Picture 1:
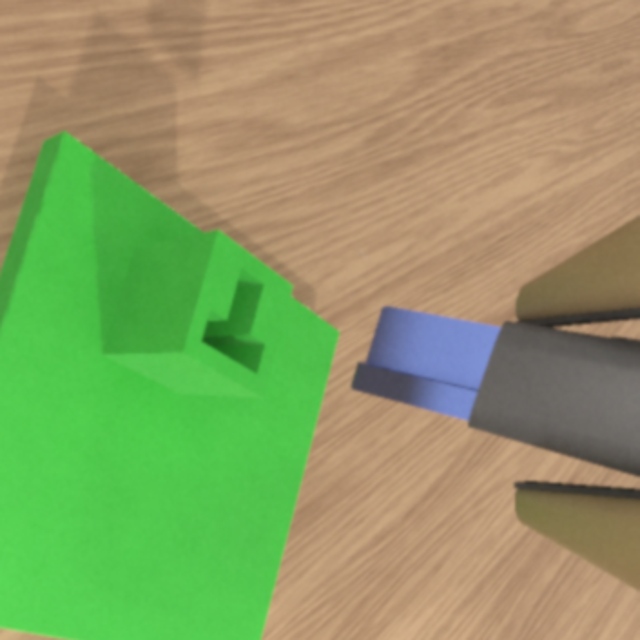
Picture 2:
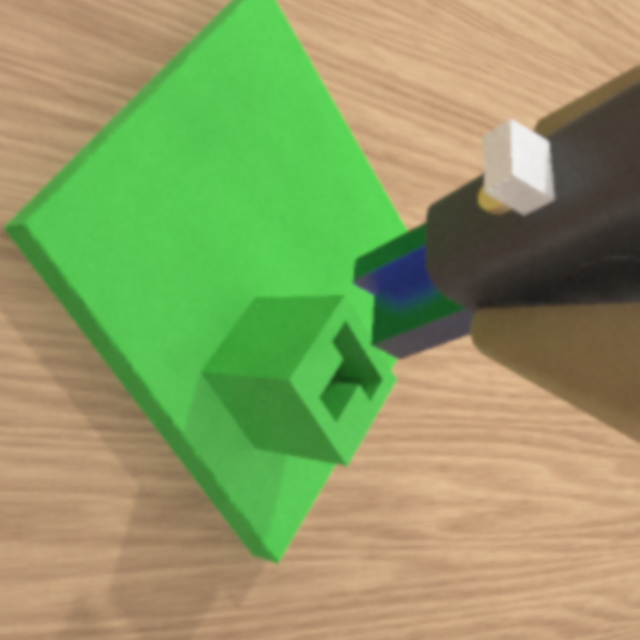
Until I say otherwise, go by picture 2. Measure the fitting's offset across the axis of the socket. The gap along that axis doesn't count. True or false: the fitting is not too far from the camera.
True
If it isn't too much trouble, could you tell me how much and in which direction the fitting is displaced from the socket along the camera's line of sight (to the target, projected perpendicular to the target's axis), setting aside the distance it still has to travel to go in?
11.2 mm toward the camera
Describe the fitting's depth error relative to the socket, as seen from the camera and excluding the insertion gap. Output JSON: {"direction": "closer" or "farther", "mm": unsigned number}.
{"direction": "closer", "mm": 11.2}
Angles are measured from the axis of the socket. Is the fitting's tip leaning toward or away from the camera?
It's leaning away from the camera.
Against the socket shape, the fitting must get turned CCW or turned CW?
CW
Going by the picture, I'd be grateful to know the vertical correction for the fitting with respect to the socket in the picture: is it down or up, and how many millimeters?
Down, 10.5 mm
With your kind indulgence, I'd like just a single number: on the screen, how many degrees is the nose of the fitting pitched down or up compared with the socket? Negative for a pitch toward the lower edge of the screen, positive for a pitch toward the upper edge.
-19°
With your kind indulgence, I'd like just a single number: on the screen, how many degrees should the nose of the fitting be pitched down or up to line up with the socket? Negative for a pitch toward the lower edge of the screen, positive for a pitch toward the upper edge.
+19°
